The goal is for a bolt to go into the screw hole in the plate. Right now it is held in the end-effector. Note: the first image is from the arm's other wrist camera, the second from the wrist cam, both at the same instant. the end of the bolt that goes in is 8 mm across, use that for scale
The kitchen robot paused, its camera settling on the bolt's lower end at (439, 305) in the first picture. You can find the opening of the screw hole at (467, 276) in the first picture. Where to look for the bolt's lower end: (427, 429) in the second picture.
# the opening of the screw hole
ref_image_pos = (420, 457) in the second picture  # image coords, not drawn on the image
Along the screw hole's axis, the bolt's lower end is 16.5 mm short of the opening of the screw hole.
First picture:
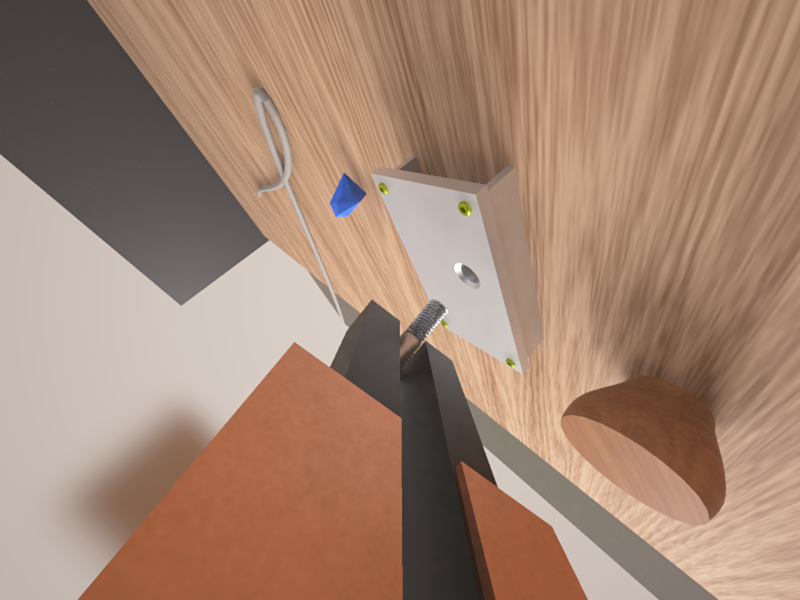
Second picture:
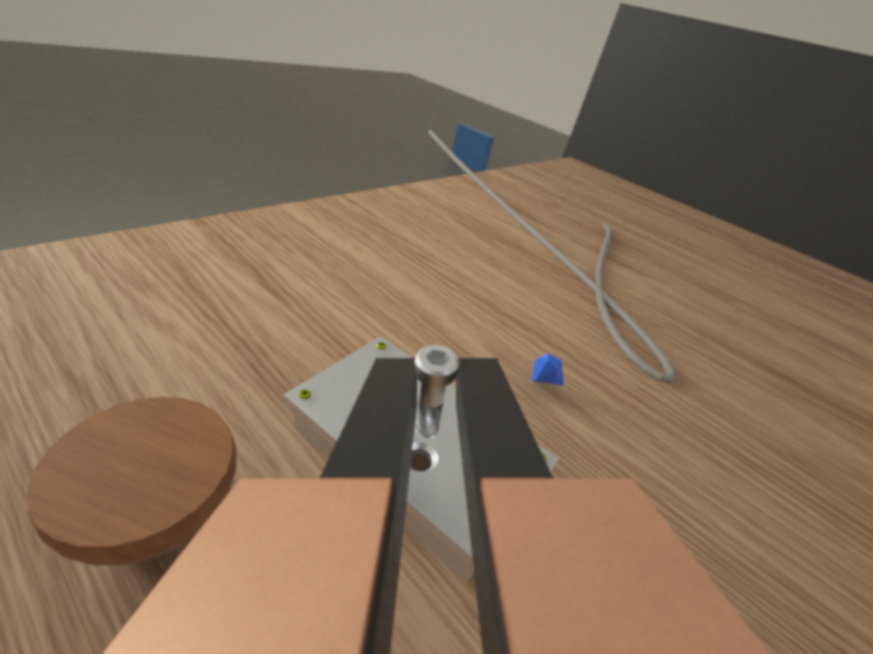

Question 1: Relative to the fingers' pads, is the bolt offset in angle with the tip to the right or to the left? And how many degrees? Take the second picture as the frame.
left, 6.0°
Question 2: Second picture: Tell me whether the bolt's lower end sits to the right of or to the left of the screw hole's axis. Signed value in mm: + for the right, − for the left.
-1
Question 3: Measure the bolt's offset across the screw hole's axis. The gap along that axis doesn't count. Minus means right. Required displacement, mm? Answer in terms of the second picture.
-1 mm
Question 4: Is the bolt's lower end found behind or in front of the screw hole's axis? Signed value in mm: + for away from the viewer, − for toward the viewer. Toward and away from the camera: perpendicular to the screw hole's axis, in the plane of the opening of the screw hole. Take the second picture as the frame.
-1
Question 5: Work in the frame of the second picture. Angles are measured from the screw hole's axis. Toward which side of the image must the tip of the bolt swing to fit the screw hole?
Left
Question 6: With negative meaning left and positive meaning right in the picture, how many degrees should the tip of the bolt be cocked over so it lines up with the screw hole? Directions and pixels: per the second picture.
-5.2°
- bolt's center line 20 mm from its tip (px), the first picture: (405, 346)
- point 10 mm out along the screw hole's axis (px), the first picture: (449, 292)
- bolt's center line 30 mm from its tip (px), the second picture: (436, 365)
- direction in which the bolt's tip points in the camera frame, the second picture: [-0.10, 0.77, 0.64]
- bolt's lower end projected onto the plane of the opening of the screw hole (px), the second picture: (418, 457)
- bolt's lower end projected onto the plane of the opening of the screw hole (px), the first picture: (468, 277)
